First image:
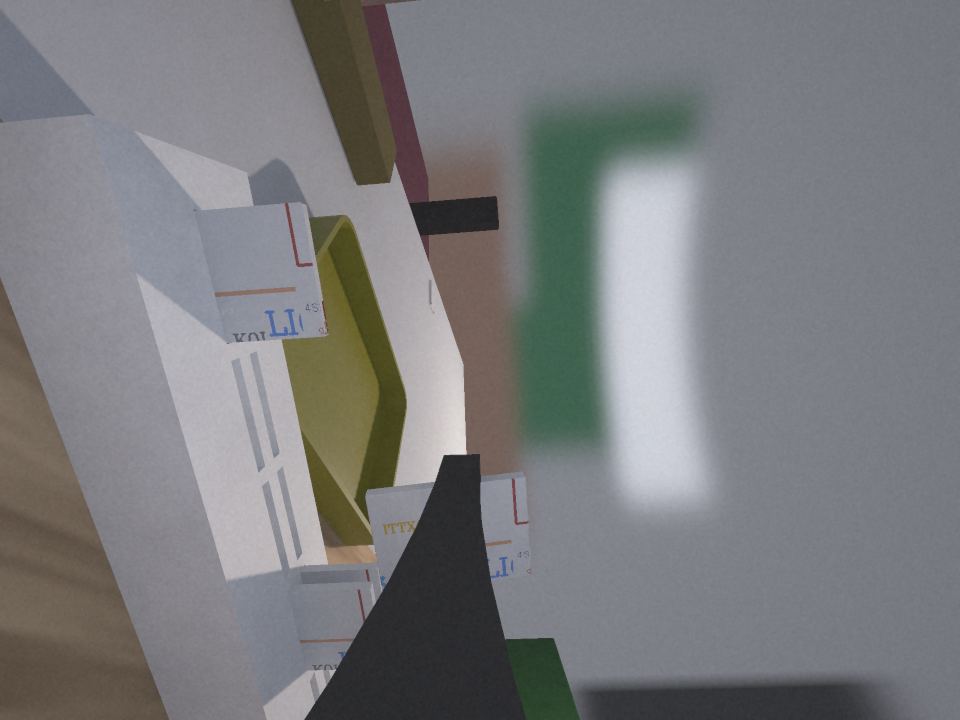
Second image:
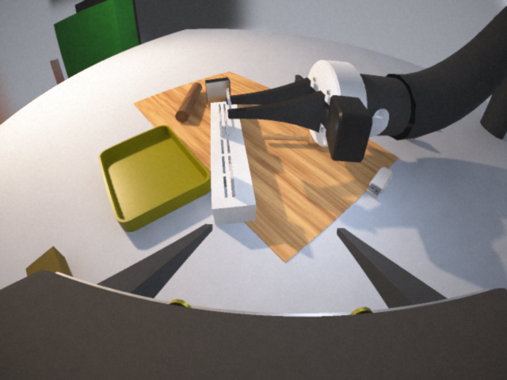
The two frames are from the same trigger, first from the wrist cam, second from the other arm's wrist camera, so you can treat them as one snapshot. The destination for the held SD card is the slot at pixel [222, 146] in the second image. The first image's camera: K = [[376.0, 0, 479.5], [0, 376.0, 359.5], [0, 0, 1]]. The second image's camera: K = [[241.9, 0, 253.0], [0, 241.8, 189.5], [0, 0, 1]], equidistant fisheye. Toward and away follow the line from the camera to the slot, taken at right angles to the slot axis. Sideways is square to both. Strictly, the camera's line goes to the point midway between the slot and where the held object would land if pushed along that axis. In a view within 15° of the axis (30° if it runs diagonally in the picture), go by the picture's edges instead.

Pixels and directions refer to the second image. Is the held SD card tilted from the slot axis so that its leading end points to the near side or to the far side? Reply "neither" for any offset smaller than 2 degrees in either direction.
neither
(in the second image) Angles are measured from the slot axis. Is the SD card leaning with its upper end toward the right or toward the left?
Its upper end is leaning toward the left.
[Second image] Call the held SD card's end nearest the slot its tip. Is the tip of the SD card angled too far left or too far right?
Too far right
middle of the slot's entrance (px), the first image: (290, 514)
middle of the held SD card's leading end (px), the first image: (375, 543)
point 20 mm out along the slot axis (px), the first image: (372, 510)
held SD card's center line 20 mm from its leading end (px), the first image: (471, 531)
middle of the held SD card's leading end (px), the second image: (233, 124)
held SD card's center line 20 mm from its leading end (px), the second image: (229, 105)
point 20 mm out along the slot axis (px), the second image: (220, 129)
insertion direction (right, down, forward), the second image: [0.00, 0.69, 0.72]
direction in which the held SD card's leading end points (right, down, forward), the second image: [0.10, 0.67, 0.74]
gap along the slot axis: 24 mm
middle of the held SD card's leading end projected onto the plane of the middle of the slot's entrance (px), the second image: (234, 145)
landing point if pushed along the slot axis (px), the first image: (260, 548)
